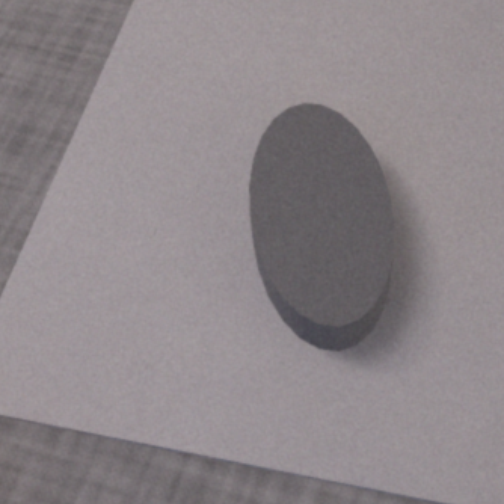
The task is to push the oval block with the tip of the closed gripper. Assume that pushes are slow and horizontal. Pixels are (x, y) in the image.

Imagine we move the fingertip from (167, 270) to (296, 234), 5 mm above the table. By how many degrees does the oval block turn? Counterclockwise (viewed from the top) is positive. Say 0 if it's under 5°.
0
